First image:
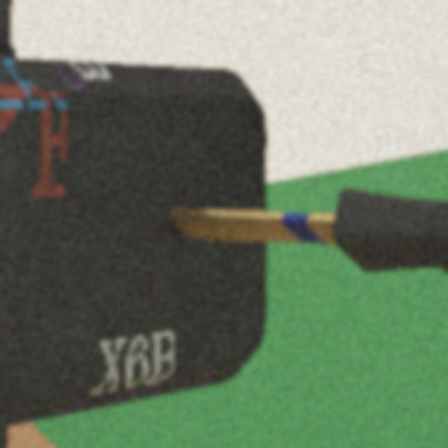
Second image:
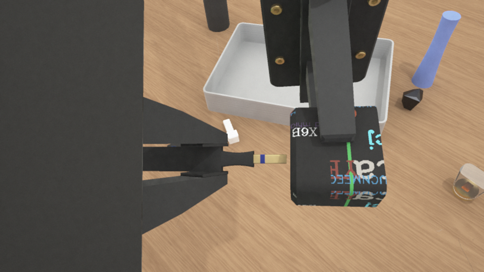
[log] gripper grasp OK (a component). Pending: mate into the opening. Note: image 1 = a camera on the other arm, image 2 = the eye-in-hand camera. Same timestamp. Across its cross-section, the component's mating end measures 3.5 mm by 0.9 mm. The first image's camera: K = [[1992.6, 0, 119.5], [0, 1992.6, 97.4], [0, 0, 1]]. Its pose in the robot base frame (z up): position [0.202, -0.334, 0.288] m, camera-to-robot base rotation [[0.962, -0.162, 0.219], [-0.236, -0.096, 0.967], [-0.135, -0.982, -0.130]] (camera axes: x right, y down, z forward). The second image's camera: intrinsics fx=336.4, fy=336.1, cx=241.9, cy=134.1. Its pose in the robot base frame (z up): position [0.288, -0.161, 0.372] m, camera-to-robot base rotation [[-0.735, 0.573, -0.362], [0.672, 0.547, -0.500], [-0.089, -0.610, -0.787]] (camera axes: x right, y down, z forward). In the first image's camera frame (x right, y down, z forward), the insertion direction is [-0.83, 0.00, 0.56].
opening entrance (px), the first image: (183, 224)
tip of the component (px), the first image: (183, 223)
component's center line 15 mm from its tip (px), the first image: (390, 232)
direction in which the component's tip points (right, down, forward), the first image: [-0.83, 0.00, 0.56]
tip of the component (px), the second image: (286, 159)
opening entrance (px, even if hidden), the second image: (290, 165)
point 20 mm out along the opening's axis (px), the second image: (238, 164)
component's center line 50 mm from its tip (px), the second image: (163, 158)
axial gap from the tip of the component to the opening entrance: 1.5 mm
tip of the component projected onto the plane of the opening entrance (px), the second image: (290, 159)
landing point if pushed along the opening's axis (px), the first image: (164, 222)
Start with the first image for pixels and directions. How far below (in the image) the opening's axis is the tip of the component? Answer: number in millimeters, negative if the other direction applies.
-0.1
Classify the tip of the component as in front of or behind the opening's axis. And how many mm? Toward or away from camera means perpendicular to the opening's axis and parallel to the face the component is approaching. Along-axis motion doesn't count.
in front, 2.4 mm
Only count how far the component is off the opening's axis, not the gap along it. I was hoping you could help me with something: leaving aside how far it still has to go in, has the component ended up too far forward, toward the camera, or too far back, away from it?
forward
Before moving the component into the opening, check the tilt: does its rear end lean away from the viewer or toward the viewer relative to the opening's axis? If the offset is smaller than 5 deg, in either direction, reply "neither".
neither
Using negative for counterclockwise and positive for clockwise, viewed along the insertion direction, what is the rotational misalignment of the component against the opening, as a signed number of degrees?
+25°
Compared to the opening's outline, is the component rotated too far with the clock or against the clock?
with
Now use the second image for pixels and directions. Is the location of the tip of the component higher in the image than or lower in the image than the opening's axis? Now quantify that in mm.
higher, 2.3 mm
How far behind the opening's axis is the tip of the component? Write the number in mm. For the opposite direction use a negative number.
0.7
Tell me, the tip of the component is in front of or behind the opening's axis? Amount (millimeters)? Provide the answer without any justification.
behind, 0.7 mm
